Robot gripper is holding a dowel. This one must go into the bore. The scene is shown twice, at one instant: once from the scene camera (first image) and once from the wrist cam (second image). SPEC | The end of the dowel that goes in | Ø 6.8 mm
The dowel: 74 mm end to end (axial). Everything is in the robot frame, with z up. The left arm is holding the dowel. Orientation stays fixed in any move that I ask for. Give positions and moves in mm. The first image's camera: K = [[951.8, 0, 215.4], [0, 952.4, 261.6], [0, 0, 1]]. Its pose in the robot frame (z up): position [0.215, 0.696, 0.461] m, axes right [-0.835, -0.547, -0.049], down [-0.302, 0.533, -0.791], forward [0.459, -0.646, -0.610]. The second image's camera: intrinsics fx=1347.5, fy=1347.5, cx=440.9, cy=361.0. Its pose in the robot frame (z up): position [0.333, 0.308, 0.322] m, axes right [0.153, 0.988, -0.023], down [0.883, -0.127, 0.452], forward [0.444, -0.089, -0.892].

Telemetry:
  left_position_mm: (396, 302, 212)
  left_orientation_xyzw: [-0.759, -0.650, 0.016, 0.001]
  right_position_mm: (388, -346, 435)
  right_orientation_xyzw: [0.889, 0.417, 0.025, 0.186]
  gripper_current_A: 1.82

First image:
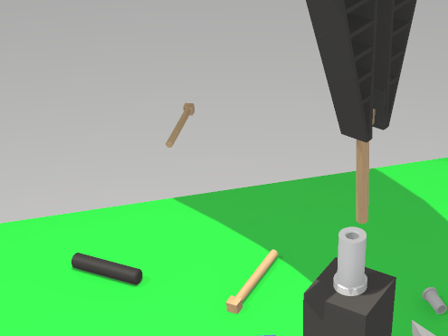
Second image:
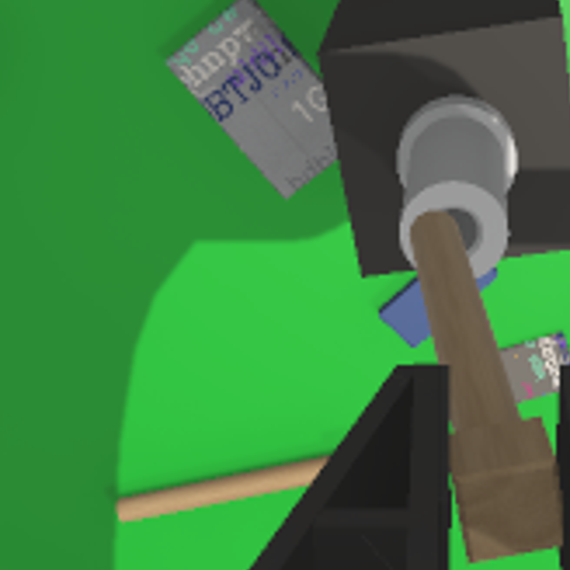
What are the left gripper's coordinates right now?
(396, 302, 212)
